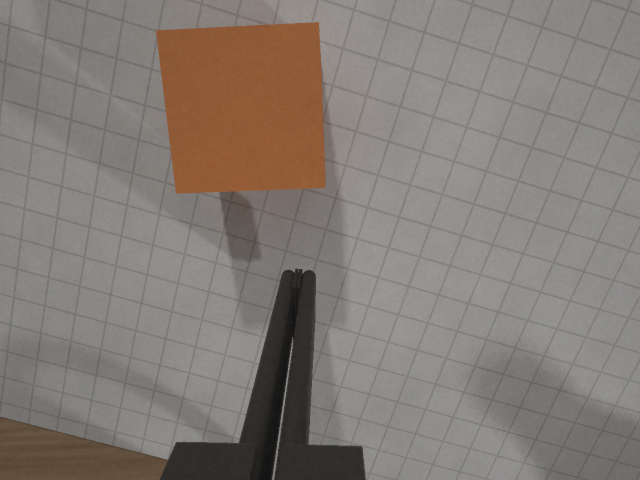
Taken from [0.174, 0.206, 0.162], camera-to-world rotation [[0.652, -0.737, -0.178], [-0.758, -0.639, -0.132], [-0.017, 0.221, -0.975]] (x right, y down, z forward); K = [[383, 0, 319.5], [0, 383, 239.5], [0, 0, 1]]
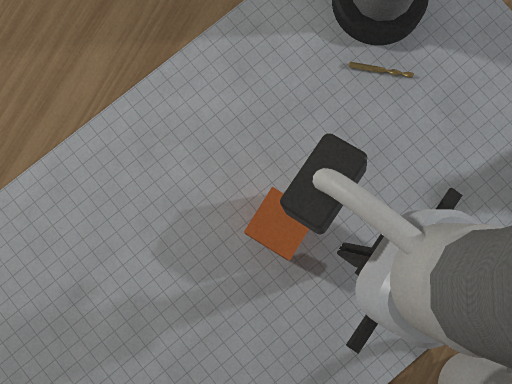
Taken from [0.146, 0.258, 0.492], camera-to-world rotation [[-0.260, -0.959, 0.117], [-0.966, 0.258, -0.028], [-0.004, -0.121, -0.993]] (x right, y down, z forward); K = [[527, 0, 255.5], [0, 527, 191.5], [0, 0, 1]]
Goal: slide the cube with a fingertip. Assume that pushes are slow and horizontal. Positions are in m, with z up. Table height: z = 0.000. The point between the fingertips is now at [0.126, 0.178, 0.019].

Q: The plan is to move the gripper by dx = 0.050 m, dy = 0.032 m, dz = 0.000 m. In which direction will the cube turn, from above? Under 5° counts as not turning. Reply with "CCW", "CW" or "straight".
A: CCW

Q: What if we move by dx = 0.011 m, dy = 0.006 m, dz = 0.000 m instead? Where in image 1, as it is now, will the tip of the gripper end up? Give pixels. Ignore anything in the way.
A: [306, 265]

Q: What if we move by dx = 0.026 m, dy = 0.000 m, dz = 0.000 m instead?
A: [342, 247]

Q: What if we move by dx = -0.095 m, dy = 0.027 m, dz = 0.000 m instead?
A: [108, 412]

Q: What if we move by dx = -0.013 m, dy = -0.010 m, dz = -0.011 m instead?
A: [300, 321]
